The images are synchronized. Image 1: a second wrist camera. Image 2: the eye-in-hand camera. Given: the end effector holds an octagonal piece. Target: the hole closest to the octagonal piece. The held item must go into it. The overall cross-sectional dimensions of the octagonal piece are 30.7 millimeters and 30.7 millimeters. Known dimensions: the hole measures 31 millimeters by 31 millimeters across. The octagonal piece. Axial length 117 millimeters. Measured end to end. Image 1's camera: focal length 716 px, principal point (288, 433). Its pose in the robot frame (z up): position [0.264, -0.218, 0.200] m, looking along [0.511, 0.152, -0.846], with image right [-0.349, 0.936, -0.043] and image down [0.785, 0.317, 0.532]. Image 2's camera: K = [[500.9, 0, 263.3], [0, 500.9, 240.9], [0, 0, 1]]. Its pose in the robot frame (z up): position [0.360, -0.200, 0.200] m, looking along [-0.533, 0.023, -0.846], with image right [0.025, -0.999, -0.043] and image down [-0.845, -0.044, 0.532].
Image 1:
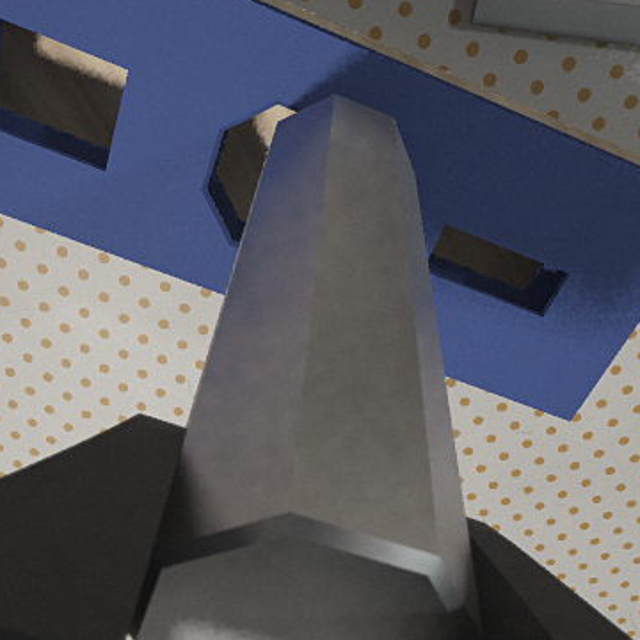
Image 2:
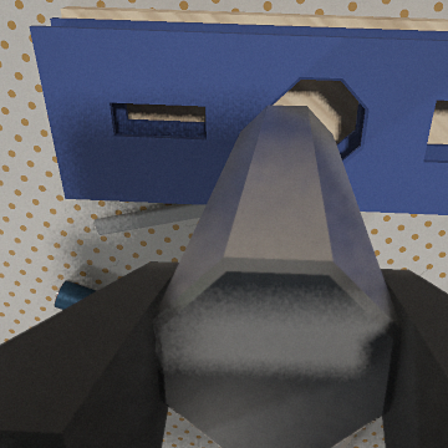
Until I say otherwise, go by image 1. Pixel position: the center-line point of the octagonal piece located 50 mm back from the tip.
(327, 288)

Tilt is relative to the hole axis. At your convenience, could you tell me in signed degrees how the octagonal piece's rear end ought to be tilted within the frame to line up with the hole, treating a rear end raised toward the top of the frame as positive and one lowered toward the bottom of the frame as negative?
+8°

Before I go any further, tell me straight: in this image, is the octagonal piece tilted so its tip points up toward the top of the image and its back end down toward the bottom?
Yes

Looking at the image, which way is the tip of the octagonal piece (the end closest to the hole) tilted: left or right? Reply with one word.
right

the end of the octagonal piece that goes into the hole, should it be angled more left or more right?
left

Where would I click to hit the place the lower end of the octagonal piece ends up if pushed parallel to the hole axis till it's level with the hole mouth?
(336, 171)

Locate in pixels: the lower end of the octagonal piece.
(336, 174)

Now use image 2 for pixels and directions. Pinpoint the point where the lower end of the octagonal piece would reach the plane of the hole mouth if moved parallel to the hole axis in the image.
(286, 147)

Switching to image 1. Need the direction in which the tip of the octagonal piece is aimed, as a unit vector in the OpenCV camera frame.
[0.08, -0.64, 0.76]

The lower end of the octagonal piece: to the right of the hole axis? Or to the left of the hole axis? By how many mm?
right, 12.1 mm

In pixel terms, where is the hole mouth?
(280, 187)

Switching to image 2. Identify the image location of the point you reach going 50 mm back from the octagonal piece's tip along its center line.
(283, 199)

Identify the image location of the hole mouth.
(317, 127)

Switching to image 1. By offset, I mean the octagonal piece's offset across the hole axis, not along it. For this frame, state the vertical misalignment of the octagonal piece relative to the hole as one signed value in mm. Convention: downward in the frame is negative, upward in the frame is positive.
+3.6 mm

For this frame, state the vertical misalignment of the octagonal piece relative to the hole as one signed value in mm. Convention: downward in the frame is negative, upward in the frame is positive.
+3.6 mm

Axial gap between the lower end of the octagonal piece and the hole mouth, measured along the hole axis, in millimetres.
3.2 mm

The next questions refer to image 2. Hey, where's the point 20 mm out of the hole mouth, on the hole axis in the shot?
(320, 150)

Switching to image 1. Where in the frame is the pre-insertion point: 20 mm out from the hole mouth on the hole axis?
(275, 211)

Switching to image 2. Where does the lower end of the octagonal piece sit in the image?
(285, 151)
